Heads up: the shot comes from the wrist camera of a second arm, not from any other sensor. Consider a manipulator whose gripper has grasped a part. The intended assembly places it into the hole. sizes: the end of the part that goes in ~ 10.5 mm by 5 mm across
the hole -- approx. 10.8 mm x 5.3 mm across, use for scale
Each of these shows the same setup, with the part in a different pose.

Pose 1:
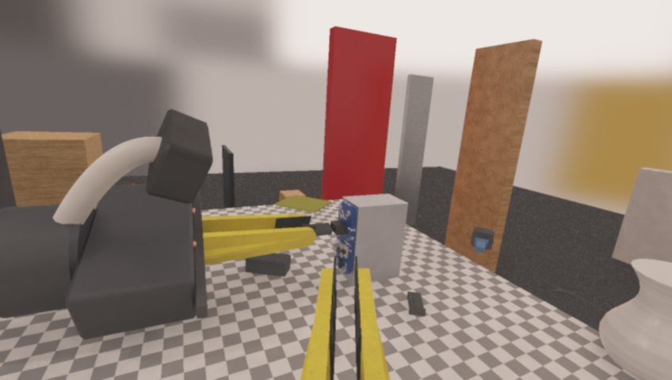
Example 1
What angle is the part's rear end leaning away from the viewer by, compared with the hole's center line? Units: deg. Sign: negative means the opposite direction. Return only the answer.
0.0
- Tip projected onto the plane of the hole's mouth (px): (332, 228)

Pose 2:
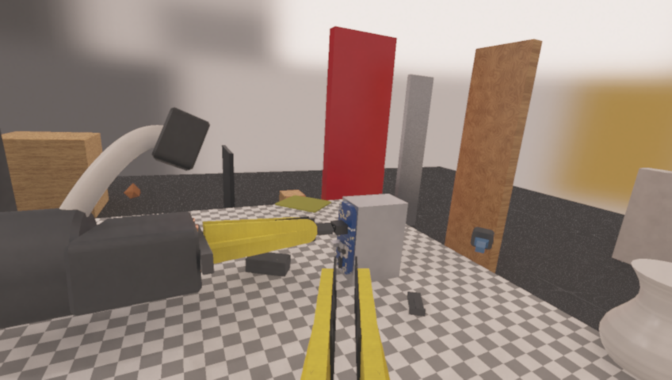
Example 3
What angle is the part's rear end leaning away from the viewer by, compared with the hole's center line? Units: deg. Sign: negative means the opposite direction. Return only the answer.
3.3
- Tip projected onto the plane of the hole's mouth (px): (333, 228)
